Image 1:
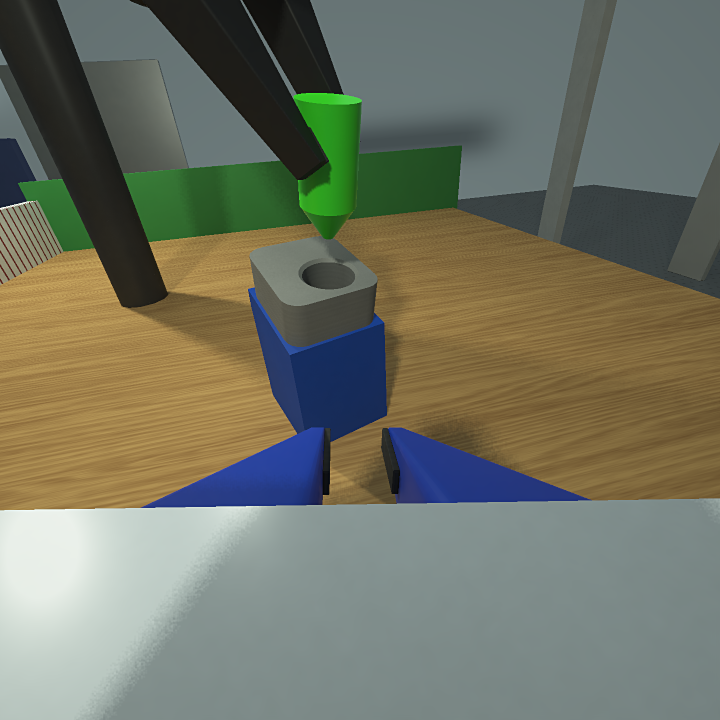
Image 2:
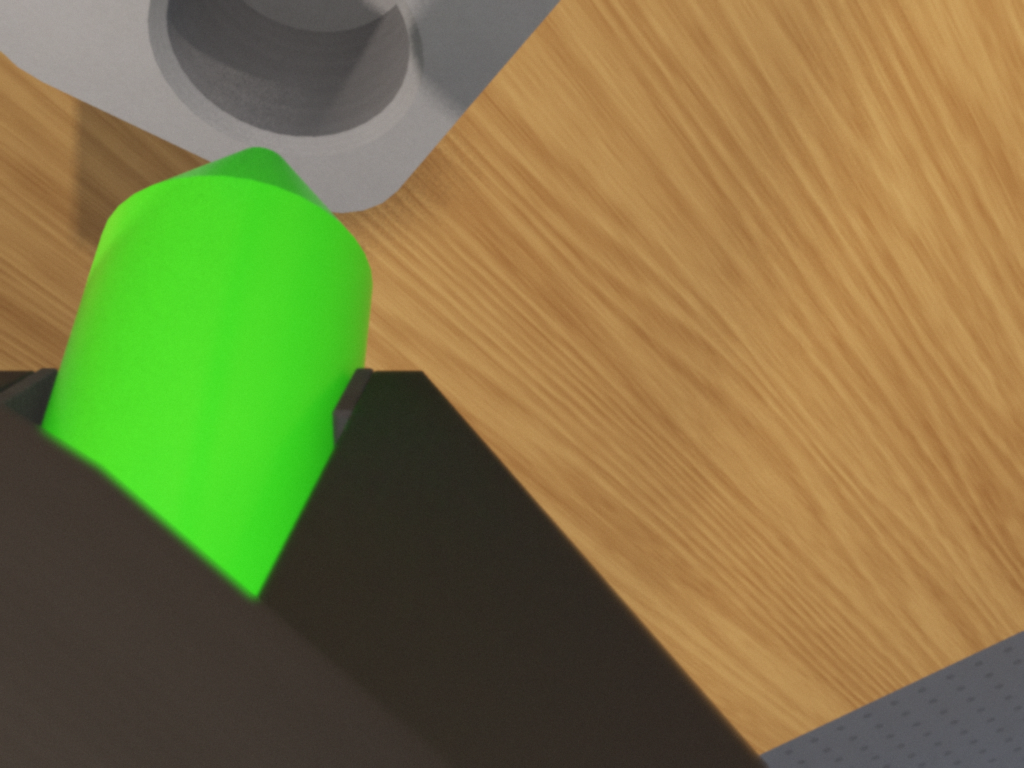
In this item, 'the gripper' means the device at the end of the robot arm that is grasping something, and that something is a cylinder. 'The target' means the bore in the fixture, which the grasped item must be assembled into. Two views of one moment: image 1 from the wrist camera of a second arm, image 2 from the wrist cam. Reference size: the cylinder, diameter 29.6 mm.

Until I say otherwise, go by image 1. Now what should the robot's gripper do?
It's lined up and straight, so slide it straight in.

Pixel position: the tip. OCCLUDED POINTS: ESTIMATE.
(328, 236)

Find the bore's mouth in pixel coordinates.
(328, 272)

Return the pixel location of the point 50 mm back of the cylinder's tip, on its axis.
(327, 133)

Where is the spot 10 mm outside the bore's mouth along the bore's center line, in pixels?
(328, 257)

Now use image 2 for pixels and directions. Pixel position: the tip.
(261, 167)

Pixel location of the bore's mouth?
(287, 52)

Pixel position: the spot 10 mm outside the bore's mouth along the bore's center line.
(278, 100)

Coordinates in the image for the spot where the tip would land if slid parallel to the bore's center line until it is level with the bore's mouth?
(285, 51)

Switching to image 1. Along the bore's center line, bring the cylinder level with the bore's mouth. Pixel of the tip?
(328, 272)

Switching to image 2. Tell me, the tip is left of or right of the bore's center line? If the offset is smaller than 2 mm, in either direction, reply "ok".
ok
